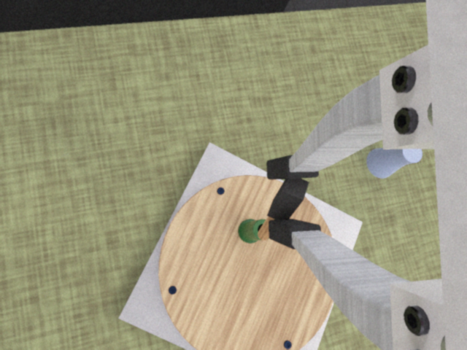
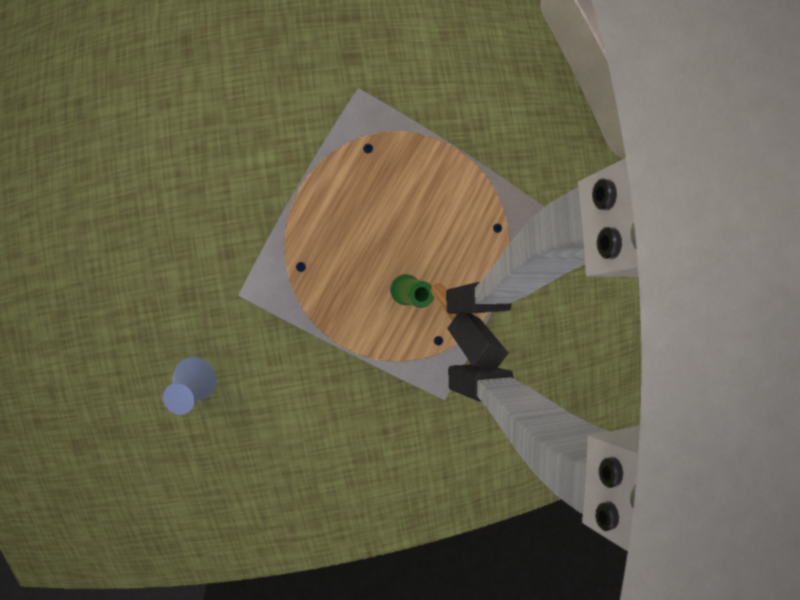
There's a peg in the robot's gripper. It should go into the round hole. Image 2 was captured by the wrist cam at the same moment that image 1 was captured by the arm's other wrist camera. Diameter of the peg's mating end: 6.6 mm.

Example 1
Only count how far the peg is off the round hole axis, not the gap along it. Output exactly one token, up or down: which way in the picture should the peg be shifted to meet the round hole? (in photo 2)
down
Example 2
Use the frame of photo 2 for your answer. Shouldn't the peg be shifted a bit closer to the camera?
Yes
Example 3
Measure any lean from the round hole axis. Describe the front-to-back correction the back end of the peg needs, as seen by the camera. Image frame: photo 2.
Leaning toward the camera
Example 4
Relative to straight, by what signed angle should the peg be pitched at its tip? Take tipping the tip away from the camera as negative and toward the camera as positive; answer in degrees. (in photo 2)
-5.9°
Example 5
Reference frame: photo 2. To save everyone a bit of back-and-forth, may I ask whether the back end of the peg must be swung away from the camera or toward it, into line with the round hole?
Toward
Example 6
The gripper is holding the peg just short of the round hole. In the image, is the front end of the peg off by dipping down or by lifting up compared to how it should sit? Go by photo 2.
up
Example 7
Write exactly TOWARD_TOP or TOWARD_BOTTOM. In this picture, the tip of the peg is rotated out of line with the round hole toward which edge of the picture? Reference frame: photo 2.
TOWARD_TOP
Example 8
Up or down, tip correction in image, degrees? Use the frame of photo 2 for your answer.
Down 18.2°
